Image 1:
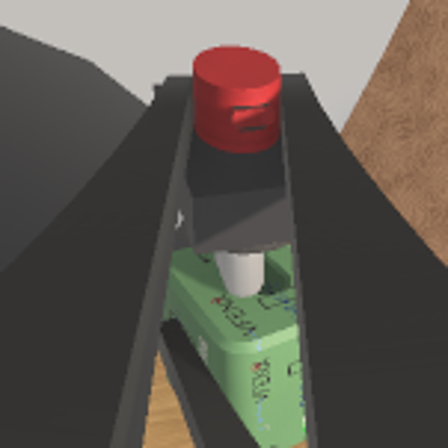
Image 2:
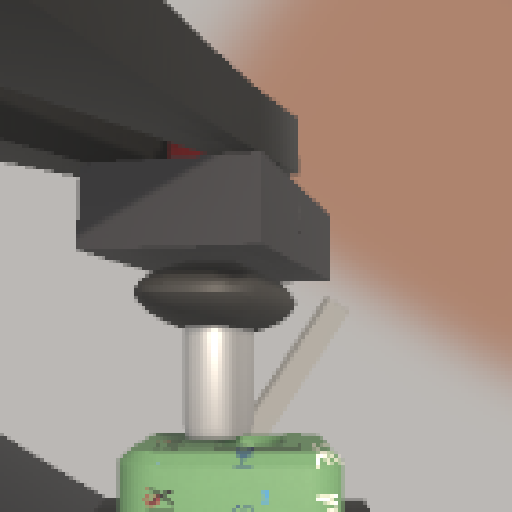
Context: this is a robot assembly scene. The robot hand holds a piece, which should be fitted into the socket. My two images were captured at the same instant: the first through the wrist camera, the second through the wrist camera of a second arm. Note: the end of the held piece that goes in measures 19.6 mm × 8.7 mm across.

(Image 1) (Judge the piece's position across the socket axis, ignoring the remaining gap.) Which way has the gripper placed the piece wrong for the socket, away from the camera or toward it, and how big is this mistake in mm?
Toward the camera, 3.7 mm.

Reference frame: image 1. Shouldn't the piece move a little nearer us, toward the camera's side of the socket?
No

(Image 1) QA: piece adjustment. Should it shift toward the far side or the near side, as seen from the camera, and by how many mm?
Far side, 3.7 mm

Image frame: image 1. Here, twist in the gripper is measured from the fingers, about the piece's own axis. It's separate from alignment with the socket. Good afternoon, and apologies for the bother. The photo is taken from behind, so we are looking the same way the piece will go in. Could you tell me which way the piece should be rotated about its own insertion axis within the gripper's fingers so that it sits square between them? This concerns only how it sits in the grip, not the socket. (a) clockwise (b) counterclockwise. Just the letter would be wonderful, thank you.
a

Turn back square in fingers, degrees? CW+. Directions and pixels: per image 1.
+15°

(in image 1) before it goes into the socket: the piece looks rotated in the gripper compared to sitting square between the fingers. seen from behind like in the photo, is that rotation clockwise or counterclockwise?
counterclockwise

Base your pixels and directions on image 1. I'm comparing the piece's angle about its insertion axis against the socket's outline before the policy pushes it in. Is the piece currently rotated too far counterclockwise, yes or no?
No.

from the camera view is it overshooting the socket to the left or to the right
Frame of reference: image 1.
to the left
